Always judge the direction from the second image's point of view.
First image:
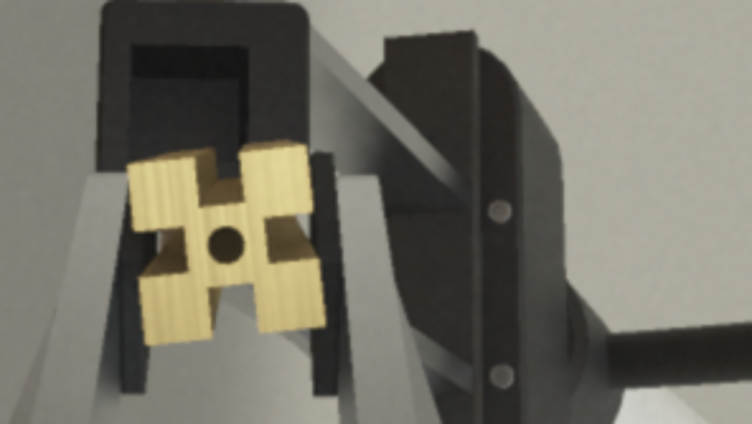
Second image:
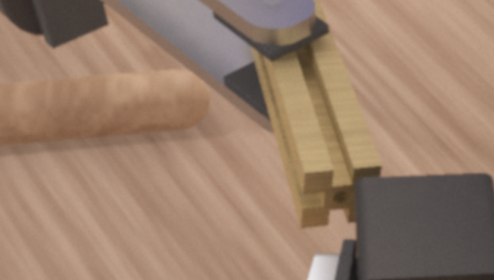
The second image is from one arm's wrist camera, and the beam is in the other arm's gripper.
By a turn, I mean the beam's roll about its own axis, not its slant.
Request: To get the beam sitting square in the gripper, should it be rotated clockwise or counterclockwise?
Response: Counterclockwise
